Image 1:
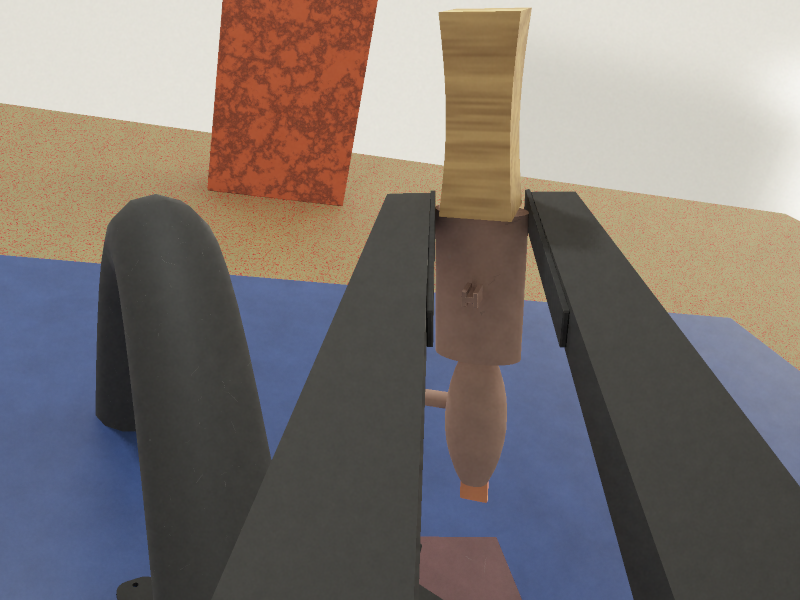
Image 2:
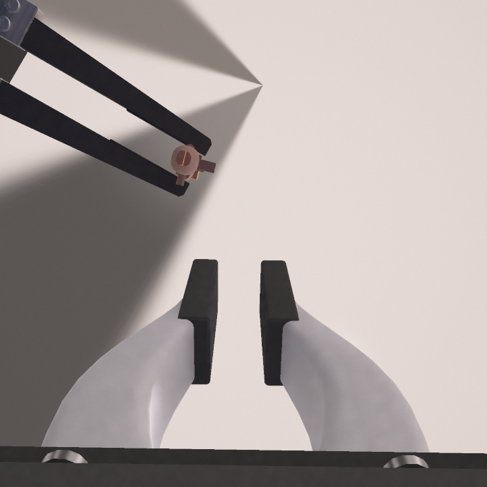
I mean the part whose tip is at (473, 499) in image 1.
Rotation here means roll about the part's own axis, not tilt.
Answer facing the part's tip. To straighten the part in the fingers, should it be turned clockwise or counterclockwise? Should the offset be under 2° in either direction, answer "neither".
clockwise
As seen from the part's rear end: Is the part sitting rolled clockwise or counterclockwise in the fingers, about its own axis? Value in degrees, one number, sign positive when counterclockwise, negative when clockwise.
-15
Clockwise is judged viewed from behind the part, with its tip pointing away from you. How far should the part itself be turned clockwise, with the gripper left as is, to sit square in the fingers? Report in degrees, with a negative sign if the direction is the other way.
-15
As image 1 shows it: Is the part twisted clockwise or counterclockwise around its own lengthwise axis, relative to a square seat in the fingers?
clockwise
